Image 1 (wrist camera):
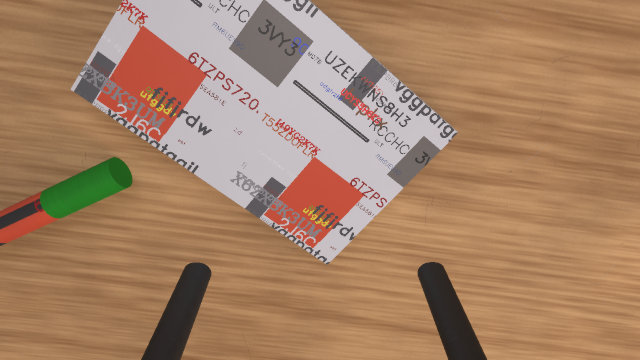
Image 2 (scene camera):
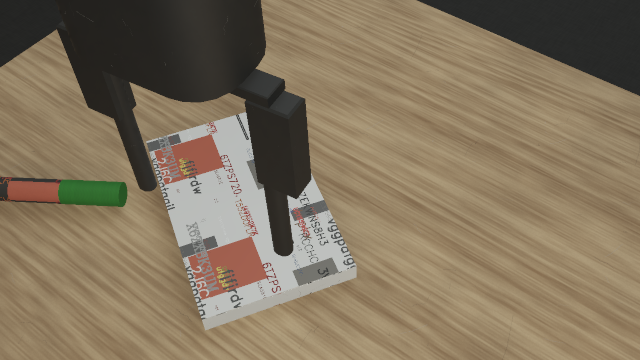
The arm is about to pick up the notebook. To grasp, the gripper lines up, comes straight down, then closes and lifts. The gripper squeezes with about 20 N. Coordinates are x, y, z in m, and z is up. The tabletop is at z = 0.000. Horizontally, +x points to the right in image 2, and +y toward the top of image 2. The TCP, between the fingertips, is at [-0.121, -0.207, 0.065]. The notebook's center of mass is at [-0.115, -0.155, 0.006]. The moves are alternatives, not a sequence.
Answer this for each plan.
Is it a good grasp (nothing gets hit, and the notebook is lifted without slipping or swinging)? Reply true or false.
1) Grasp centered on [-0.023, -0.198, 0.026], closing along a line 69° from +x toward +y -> false
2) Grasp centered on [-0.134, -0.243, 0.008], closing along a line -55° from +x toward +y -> false
